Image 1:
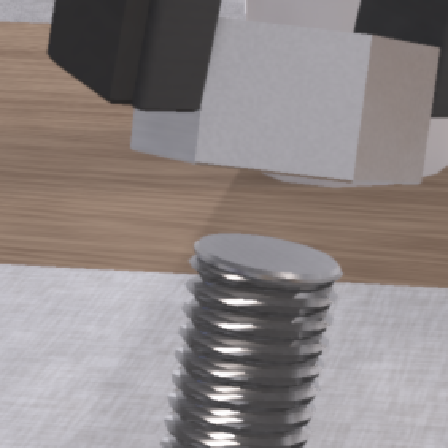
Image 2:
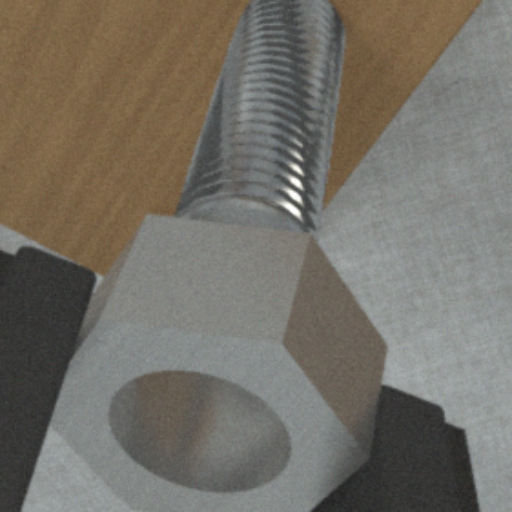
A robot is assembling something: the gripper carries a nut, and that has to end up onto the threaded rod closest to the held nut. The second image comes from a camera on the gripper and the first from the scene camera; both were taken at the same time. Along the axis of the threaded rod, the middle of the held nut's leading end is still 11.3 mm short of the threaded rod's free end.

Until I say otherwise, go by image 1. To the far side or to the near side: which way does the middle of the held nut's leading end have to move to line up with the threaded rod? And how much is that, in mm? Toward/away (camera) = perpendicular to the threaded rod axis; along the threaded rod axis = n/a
0.5 mm to the far side
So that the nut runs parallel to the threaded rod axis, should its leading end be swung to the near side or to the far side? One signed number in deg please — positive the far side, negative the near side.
8
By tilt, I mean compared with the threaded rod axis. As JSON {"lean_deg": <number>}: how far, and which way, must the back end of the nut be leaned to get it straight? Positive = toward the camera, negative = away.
{"lean_deg": 8}
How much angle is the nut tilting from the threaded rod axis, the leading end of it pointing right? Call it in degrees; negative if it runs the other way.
3
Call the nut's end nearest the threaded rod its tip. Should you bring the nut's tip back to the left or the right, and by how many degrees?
The left, 3°
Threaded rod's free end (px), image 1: (268, 253)
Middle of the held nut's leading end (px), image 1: (275, 167)
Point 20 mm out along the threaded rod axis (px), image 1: (295, 99)
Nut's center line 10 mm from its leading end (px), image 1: (284, 87)
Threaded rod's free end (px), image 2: (238, 264)
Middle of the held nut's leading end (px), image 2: (234, 323)
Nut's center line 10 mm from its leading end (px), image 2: (214, 386)
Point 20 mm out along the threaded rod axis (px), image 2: (215, 368)
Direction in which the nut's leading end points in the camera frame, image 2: [0.17, -0.64, 0.75]
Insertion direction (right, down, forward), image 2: [0.08, -0.56, 0.83]
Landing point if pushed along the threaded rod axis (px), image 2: (246, 268)
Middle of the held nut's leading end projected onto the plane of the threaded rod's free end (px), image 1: (260, 252)
